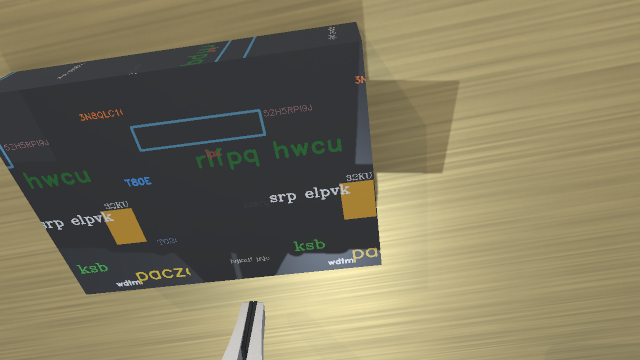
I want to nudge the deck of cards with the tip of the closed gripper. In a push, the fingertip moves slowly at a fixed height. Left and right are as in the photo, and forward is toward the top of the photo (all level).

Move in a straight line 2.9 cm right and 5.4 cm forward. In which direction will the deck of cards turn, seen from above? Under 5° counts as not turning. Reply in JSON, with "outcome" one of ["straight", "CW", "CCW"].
{"outcome": "CCW"}
